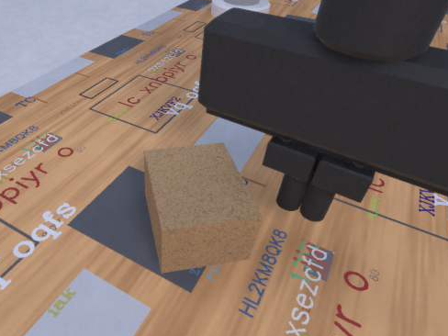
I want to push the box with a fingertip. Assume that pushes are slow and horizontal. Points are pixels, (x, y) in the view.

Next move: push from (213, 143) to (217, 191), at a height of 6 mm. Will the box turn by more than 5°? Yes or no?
Yes
